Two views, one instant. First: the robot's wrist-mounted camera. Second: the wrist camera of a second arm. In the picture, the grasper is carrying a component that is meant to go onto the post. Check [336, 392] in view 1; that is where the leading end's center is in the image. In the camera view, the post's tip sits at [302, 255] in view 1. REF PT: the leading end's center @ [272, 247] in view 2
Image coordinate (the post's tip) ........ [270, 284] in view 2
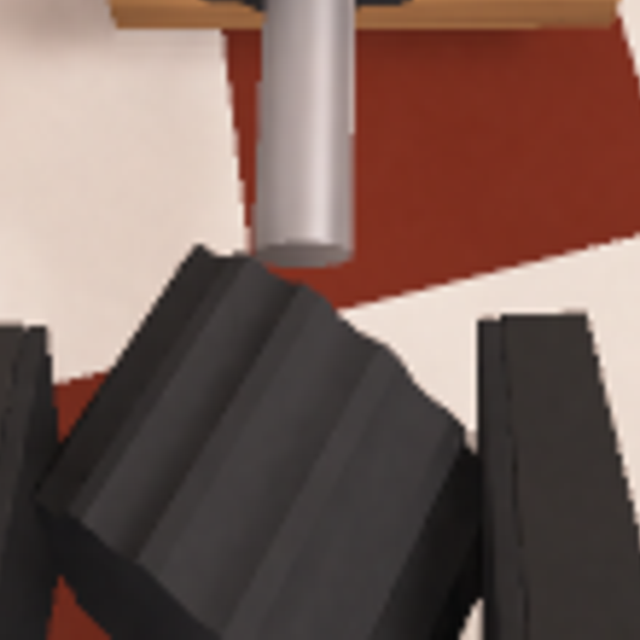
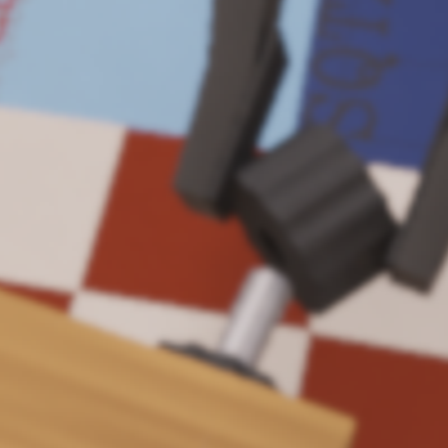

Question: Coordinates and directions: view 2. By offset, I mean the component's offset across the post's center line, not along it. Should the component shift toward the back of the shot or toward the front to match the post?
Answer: Toward the front
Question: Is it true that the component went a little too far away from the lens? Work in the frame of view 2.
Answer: Yes
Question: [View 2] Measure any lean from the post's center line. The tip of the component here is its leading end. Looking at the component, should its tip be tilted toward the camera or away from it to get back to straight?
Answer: toward
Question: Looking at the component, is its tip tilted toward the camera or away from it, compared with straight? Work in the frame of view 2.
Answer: away
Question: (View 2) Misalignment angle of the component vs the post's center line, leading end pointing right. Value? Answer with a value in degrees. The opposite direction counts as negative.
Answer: -30
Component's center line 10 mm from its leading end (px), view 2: [329, 209]
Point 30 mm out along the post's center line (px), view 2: [344, 126]
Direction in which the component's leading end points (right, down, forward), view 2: [-0.83, 0.55, -0.11]
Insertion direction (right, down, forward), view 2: [-0.41, 0.80, -0.43]
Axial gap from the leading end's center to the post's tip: 6.8 mm
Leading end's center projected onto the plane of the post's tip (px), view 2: [254, 284]
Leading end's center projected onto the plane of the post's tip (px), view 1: [338, 260]
